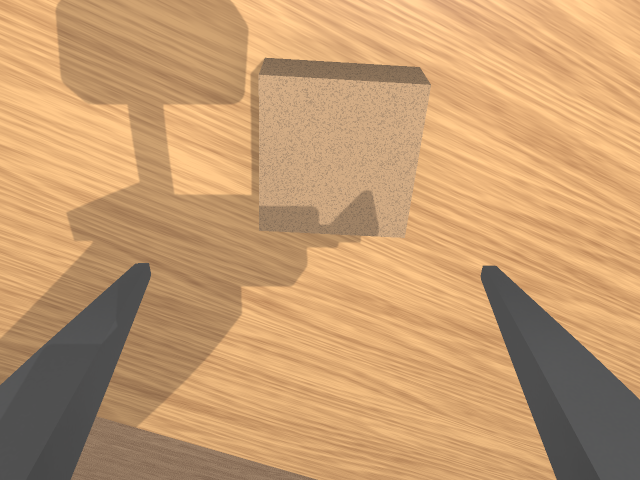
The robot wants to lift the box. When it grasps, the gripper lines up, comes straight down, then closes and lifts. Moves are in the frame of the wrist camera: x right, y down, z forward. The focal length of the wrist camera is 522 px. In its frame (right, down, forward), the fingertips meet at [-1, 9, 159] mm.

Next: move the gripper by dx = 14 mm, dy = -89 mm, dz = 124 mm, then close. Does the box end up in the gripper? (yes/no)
yes
